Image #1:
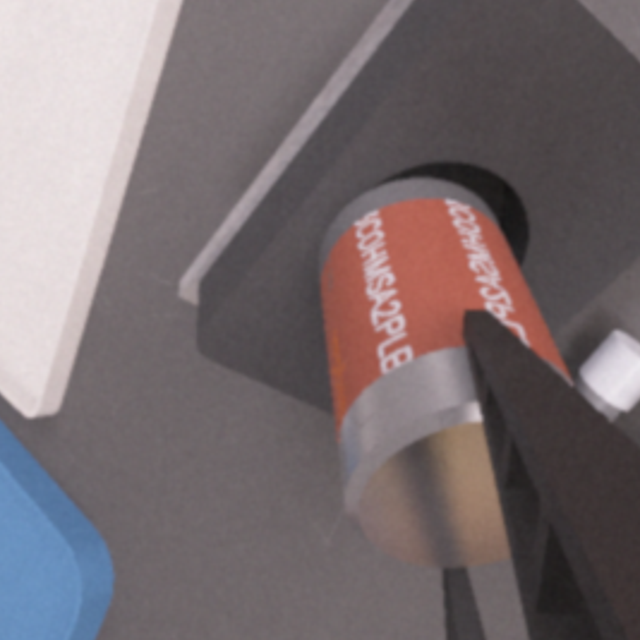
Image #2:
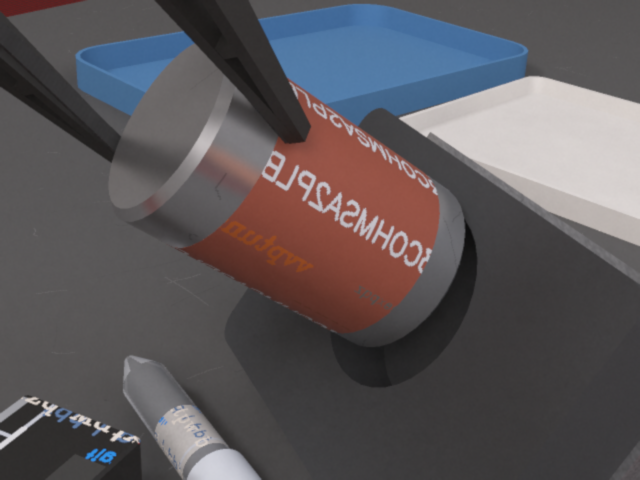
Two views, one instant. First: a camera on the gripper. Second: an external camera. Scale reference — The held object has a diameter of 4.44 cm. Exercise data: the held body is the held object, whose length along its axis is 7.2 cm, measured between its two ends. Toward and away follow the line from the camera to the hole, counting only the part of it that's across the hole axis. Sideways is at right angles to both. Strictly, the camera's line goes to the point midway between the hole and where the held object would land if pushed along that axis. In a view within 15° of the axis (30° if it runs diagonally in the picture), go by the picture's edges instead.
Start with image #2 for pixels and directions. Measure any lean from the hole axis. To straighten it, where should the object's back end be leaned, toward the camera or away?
It should be leaned toward the camera.

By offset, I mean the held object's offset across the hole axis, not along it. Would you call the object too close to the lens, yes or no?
No

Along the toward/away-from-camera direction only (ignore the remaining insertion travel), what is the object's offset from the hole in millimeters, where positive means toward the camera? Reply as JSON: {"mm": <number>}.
{"mm": -2.5}

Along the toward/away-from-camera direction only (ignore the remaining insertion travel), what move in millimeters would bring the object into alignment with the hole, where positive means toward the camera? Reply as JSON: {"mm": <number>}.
{"mm": 2.5}

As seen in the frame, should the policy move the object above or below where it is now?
Below

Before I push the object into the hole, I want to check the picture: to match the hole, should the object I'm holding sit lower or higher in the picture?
lower

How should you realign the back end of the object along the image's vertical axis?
Tilt it down
